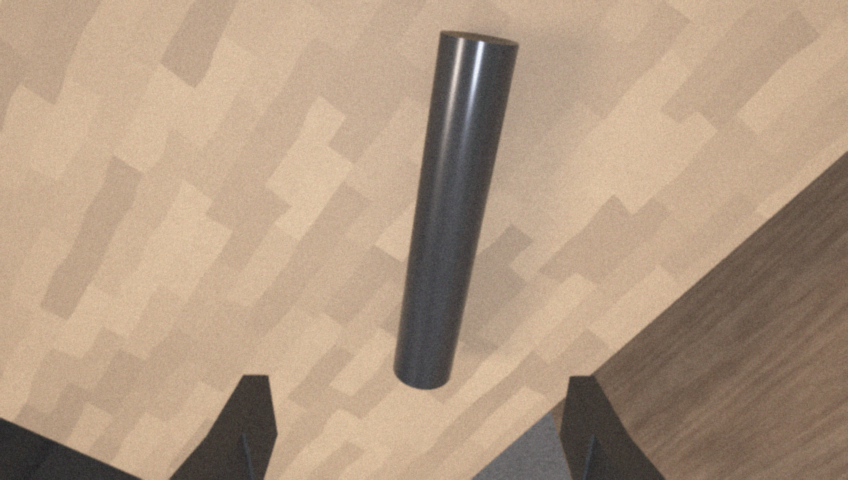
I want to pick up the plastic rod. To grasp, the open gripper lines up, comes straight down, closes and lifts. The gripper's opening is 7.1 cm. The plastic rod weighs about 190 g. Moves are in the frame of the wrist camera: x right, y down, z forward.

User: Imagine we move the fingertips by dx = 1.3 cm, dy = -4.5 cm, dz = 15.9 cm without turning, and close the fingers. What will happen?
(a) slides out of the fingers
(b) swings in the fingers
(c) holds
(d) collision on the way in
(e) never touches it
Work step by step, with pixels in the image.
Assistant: Open fingertips: (380, 231) and (510, 232)
Their height above the table: 1.8 cm
Way in: clear.
The fingers overlap it by 1.9 cm from their tips.
Width at the pads: 3.9 cm
Once gripped, the pads press on it about 5° from head-on.
Weight: about 190 g
Center of mass: (446, 228), 0.2 cm horizontally from the middle of where it's gripped
The pads can hold that.
Answer: c

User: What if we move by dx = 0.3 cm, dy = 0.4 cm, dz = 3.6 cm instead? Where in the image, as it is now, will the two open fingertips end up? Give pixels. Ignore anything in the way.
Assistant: (316, 381) and (543, 382)

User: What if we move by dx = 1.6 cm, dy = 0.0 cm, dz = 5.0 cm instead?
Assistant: (363, 359) and (572, 360)

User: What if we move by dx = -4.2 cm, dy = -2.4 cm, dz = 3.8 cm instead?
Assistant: (175, 290) and (400, 291)

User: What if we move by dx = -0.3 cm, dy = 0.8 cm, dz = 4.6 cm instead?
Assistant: (303, 386) and (517, 387)

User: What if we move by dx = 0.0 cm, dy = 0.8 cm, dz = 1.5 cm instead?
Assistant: (288, 419) and (549, 420)

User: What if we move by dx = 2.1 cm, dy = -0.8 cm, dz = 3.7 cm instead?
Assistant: (374, 341) and (600, 342)

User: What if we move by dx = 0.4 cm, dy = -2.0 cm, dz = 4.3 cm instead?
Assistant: (323, 301) and (541, 302)
